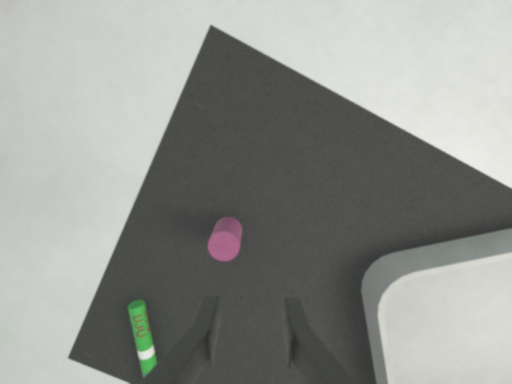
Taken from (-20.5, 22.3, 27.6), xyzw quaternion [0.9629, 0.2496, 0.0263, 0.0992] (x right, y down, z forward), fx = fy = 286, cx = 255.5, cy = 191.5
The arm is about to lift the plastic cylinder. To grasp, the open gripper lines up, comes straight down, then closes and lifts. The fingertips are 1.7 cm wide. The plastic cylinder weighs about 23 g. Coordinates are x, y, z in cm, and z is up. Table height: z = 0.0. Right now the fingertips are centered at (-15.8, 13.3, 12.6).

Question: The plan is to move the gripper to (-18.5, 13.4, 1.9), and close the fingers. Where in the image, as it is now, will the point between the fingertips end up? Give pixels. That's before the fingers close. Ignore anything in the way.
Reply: (227, 227)

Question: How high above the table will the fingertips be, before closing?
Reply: 1.9 cm

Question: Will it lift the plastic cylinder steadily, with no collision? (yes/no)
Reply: yes
